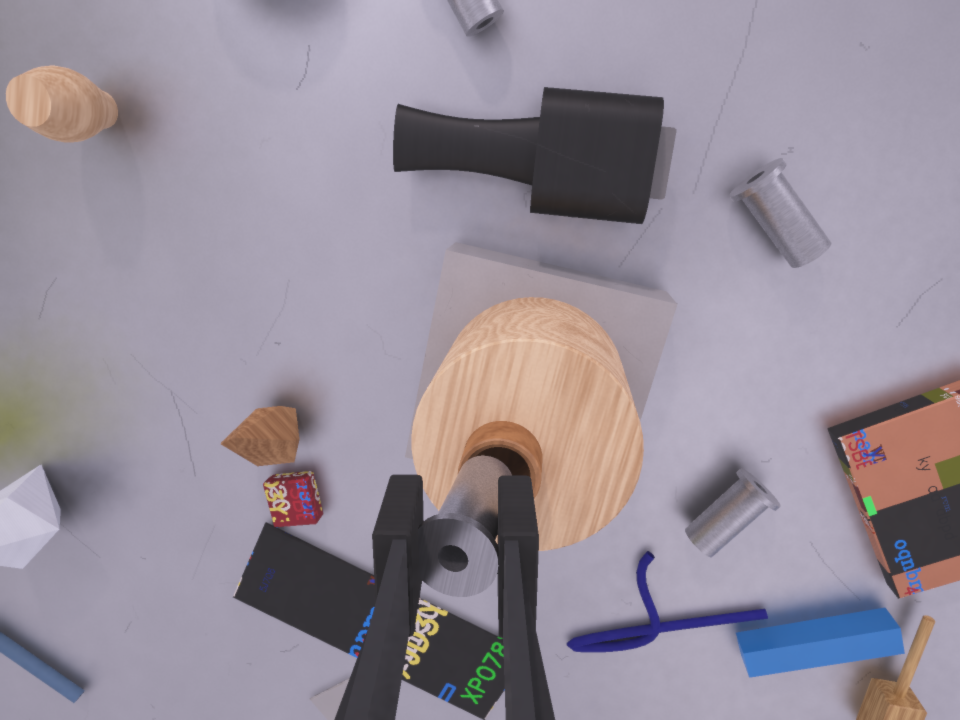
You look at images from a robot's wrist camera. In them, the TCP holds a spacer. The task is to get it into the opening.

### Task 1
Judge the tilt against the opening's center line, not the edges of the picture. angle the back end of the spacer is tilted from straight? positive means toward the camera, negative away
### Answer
-3°
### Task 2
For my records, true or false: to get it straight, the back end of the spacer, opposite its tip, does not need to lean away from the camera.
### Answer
True
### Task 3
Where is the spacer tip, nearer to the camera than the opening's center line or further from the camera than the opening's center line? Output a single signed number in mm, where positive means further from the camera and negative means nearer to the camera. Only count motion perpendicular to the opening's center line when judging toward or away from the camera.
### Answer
0
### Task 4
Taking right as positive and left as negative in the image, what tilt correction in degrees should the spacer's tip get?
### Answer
-5°
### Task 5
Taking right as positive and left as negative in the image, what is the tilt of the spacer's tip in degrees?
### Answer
5°
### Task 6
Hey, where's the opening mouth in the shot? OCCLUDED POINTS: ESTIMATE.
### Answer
(499, 477)
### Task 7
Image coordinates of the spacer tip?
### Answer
(486, 480)
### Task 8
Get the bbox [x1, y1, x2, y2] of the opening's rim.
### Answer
[468, 449, 530, 505]
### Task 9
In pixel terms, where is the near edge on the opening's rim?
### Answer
(504, 450)
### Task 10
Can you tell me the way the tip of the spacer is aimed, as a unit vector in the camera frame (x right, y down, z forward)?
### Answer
[0.22, -0.32, 0.92]
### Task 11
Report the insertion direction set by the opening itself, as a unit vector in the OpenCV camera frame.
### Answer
[0.12, -0.29, 0.95]
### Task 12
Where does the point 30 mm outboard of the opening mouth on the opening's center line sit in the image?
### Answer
(485, 547)
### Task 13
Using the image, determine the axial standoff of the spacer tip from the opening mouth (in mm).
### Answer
3 mm
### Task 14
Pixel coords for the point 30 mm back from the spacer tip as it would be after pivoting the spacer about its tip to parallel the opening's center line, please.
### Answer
(469, 552)
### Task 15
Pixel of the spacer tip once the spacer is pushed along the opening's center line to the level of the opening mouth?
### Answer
(487, 475)
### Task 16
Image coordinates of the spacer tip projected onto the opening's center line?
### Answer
(497, 483)
